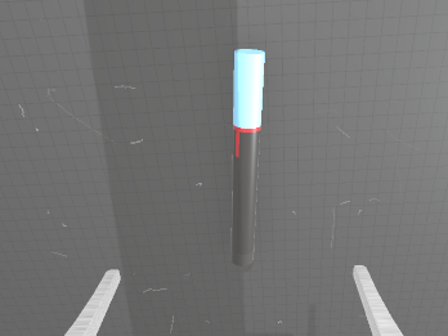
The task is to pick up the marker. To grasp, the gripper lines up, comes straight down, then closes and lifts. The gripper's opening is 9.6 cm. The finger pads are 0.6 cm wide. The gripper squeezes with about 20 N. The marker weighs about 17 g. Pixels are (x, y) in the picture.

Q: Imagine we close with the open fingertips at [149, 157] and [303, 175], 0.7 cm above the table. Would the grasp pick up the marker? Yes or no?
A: Yes
